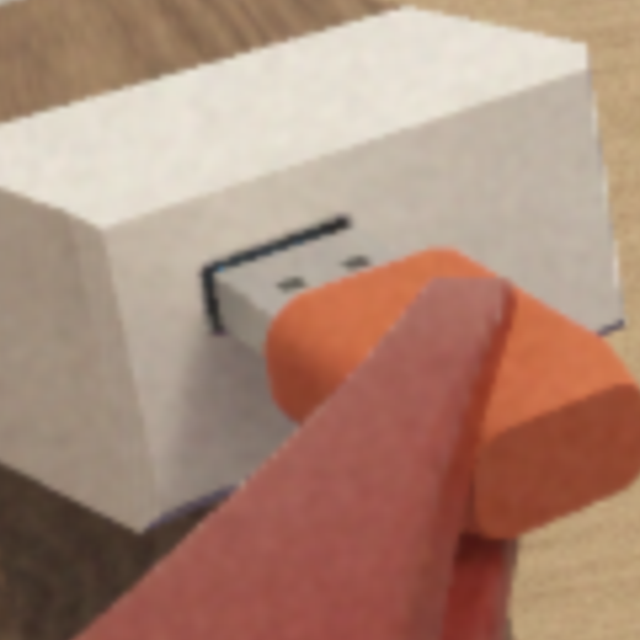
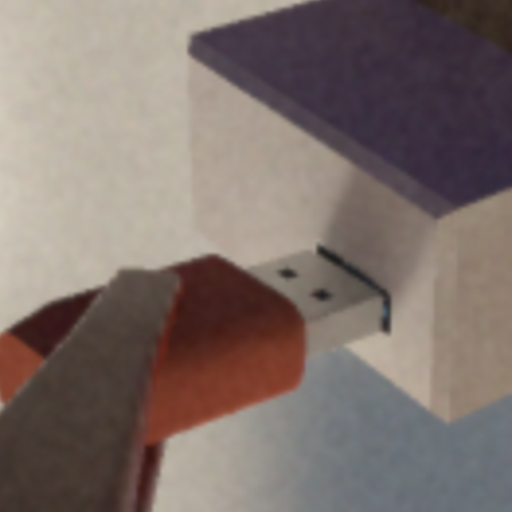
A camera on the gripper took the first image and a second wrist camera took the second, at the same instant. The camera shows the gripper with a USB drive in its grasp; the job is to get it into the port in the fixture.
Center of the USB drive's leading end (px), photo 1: (290,275)
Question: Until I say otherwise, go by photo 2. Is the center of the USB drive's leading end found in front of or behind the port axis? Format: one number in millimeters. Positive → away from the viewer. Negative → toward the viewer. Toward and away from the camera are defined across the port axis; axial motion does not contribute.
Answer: 0
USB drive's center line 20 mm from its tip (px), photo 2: (188,342)
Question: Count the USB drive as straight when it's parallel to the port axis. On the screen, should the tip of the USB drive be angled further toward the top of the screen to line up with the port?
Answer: Yes
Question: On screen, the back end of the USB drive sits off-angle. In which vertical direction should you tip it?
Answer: Down
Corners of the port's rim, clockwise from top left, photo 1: (198,267), (347,215), (359,278), (212,333)
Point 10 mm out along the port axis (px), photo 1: (355,299)
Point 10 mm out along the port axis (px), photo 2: (272,321)
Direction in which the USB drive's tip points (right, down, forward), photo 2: [0.67, -0.23, 0.70]
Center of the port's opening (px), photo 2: (352,288)
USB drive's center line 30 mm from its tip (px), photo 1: (508,422)
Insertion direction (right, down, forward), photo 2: [0.74, -0.30, 0.60]
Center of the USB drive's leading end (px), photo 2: (344,289)
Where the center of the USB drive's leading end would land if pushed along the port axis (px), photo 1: (284,273)
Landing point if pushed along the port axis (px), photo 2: (351,287)
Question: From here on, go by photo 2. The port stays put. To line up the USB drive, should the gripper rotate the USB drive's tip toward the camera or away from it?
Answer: Rotate the tip 8° toward the camera.
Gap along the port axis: 1 mm
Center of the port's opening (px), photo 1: (281,273)
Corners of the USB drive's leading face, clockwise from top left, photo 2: (308,247), (386,294), (381,333), (304,285)
